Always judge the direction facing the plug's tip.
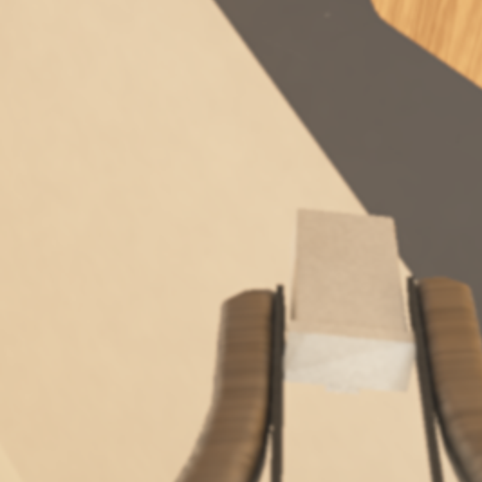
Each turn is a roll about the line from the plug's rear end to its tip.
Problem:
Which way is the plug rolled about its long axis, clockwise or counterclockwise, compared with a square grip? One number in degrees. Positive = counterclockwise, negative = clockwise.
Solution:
+11
